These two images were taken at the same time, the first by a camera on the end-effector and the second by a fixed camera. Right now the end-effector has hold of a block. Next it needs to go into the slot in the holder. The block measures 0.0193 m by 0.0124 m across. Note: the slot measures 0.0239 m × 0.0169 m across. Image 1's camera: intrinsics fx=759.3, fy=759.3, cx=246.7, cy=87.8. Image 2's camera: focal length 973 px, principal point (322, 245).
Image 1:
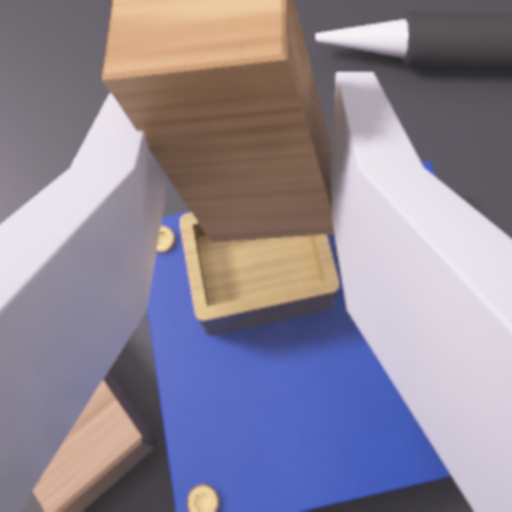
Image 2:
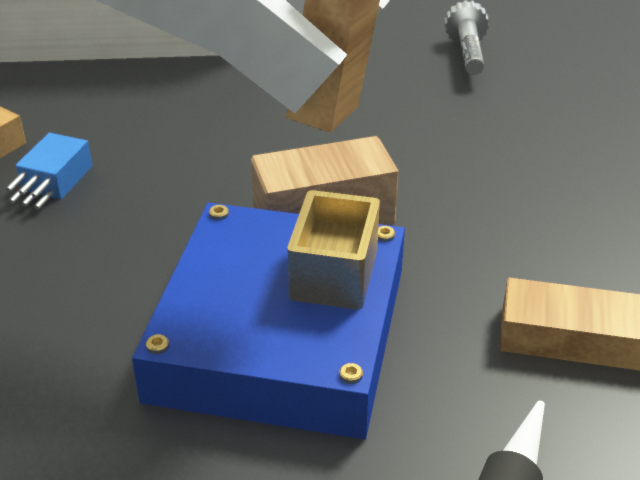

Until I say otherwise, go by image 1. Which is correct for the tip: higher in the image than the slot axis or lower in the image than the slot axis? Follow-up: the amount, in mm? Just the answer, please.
2 mm lower
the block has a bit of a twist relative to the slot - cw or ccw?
cw
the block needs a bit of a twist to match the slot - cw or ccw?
ccw
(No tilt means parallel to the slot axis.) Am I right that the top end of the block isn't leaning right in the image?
Yes
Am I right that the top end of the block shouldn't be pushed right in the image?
No
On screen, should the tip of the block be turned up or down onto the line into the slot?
up
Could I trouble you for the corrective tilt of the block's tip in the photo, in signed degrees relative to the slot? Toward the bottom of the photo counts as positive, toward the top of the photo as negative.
-6.0°
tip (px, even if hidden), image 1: (274, 201)
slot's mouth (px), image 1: (257, 251)
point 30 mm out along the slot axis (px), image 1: (252, 203)
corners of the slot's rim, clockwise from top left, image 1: (191, 224), (305, 200), (325, 280), (206, 306)
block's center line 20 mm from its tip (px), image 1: (247, 138)
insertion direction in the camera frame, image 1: [0.04, 0.46, 0.89]
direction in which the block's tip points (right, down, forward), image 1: [0.21, 0.54, 0.82]
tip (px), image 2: (322, 113)
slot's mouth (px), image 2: (334, 223)
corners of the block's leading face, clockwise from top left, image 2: (287, 118), (315, 95), (355, 108), (329, 132)
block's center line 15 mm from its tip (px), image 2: (332, 59)
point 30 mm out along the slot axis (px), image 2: (336, 134)
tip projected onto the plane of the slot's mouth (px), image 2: (322, 228)
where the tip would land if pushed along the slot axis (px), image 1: (275, 263)
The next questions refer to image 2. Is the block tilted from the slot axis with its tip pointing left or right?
left
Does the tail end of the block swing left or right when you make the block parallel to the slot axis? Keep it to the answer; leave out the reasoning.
left
